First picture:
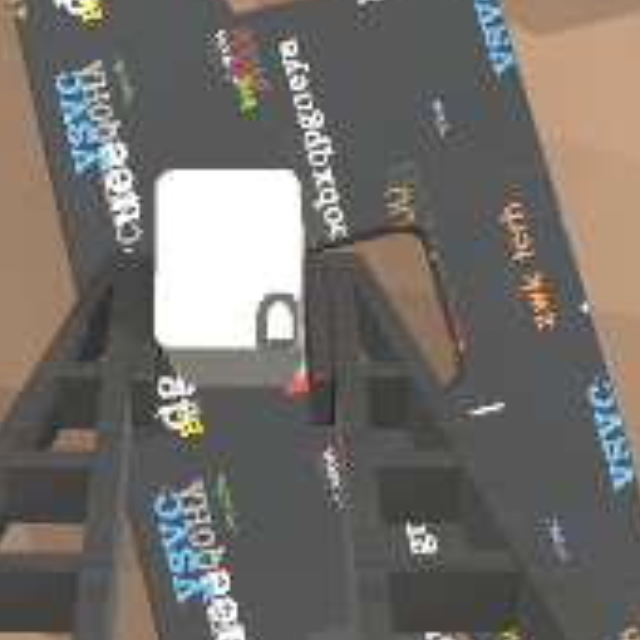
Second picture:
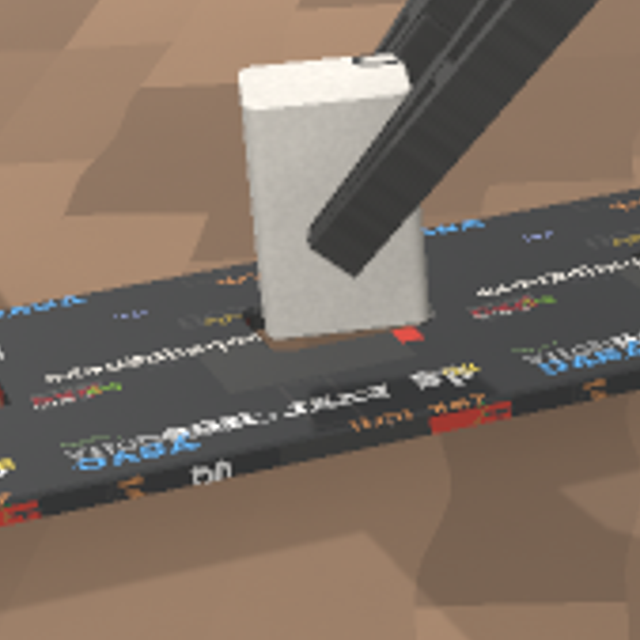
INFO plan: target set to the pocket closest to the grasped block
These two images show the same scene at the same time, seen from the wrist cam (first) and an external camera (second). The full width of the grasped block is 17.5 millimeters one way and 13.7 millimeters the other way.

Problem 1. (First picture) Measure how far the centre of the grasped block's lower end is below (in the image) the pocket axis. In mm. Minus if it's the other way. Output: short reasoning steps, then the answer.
Lower end at x=241, y=307, pocket at x=378, y=316
Gap along the axis ≈ 6.4 mm
Pushed straight in, it lands at x=241, y=318
Its miss has a component of 1.6 px down in the image
Scale that way ≈ 8.71 px/mm
Offset = 1.6 / 8.71 = 0.2 mm
Answer: +0.2

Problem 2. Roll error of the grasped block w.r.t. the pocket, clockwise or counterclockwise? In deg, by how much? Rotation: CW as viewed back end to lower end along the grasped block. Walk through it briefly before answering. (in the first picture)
Across its lower end, its midline runs from x=178, y=308 to x=304, y=306
Matched to the pocket, that would run from x=180, y=322 to x=302, y=292
So it's rolled about 14° clockwise
Answer: clockwise, 14°

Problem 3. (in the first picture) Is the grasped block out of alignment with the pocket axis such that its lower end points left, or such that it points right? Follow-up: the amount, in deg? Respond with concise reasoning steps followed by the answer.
Lower end at x=241, y=307
20 mm back along its center line: x=230, y=270
If it were straight, that would be at x=242, y=270
The difference has a component of 11.4 px left
At about 10.17 px/mm, that's 11.4 / 10.17 = 1.1 mm
Its back end leans asin(1.1 / 20) = 3° that way, so its lower end points right
Answer: right, 3°

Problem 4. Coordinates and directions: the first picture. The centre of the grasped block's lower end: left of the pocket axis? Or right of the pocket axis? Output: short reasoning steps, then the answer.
Lower end at x=241, y=307, pocket at x=378, y=316
Gap along the axis ≈ 6.4 mm
Pushed straight in, it lands at x=241, y=318
Its miss has a component of 138.0 px left
Scale that way ≈ 8.85 px/mm
Offset = 138.0 / 8.85 = 15.6 mm
Answer: left
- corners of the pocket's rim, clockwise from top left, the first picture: x=294, y=253, x=421, y=222, x=463, y=379, x=335, y=411
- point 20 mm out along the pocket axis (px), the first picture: x=394, y=281
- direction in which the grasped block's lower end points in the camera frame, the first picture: [0.06, 0.25, 0.97]
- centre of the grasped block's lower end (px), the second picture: x=344, y=307
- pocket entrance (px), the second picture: x=337, y=315
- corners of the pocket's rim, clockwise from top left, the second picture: x=240, y=310, x=393, y=281, x=437, y=319, x=278, y=351
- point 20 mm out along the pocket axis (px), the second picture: x=321, y=146
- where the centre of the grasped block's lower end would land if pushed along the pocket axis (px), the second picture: x=349, y=363
